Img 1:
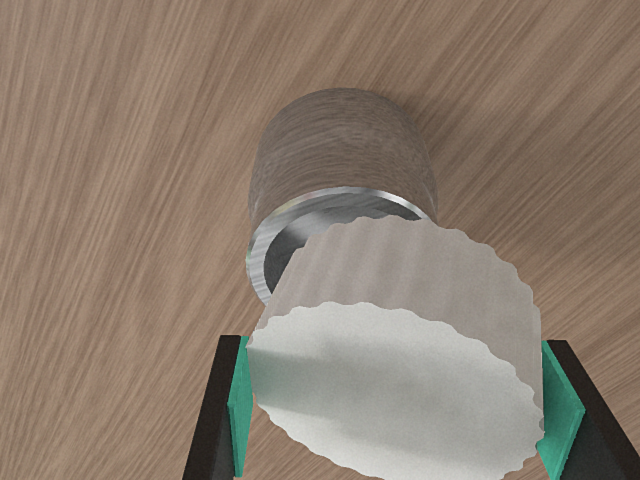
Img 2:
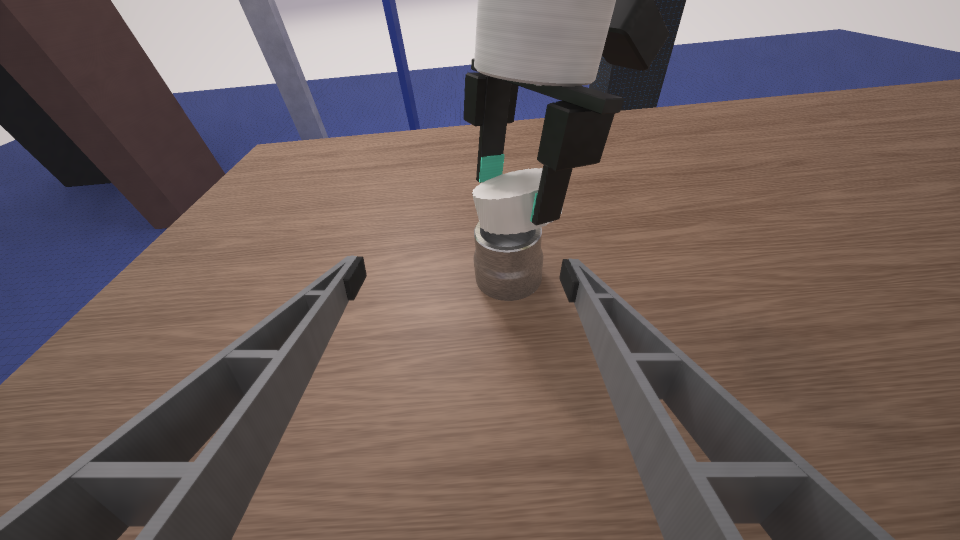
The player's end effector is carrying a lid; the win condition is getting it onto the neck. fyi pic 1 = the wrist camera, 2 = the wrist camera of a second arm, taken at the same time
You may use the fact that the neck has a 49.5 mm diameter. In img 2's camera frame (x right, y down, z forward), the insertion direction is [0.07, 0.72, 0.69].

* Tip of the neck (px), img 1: (345, 272)
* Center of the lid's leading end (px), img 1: (402, 318)
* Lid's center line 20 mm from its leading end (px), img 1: (384, 395)
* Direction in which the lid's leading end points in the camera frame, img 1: [0.29, -0.62, 0.73]
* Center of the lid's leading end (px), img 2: (520, 215)
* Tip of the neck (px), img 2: (507, 229)
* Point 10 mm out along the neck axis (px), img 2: (507, 217)
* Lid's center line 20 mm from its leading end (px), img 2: (514, 186)
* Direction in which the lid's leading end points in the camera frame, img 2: [0.24, 0.84, 0.49]
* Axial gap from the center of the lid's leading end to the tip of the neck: 1.71 cm
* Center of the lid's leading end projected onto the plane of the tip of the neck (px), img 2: (520, 235)
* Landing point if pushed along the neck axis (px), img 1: (394, 265)
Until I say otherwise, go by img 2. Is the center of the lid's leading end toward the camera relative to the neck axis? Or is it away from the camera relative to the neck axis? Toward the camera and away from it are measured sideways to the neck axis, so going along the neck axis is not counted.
Toward
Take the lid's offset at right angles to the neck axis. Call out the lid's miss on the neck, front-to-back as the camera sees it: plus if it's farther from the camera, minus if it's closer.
-8.0 mm
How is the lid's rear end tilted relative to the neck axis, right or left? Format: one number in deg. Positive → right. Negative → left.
-10
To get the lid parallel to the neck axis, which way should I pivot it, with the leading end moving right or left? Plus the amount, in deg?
Left, 10°
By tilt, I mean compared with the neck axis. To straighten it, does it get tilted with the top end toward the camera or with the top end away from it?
Top toward
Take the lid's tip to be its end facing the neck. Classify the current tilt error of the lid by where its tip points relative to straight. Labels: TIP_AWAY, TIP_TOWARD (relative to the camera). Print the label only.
TIP_TOWARD
